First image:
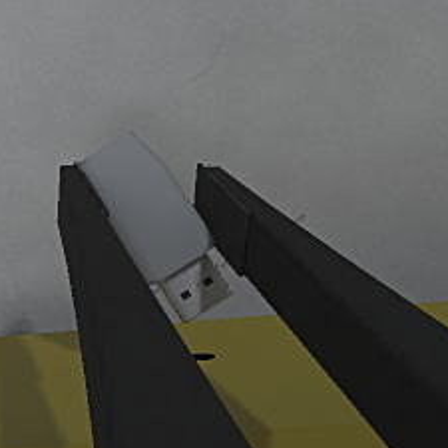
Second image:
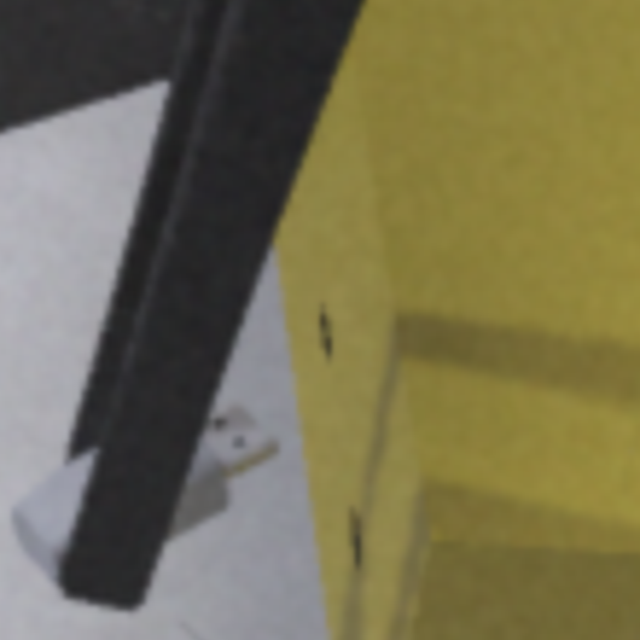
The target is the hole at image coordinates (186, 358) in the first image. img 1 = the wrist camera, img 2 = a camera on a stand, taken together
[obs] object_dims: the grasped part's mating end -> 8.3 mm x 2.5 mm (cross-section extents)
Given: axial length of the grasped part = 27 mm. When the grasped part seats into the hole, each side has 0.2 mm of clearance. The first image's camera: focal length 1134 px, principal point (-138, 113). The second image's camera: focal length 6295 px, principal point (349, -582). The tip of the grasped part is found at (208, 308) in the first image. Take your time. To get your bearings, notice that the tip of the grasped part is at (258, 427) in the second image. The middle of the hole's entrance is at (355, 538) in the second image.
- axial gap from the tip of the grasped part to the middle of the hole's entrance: 12.4 mm

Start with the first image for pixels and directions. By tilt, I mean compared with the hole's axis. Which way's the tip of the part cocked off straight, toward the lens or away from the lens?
Toward

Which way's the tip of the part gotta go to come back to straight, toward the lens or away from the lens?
Away

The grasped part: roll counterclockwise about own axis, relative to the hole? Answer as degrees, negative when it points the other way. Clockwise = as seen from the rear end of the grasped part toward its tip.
1
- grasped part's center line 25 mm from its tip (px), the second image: (50, 538)
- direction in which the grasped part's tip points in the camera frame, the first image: [0.52, 0.84, -0.17]
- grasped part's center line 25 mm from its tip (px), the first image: (109, 158)

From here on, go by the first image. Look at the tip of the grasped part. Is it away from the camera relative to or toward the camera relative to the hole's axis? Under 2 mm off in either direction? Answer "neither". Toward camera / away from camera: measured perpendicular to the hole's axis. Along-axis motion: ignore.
toward
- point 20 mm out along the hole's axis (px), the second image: (165, 525)
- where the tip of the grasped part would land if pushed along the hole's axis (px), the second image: (376, 435)
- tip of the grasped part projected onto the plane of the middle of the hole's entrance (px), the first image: (212, 392)
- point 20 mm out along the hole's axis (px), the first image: (180, 232)

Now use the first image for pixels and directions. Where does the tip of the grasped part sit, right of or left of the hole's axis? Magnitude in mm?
right, 3.5 mm

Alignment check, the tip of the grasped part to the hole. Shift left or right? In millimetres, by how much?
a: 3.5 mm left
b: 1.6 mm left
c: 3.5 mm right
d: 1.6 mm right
a

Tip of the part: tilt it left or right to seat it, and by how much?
Left by 30°

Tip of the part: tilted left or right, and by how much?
Right by 30°

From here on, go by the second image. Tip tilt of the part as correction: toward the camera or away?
As correction, the tip should be tilted 12° toward the camera.
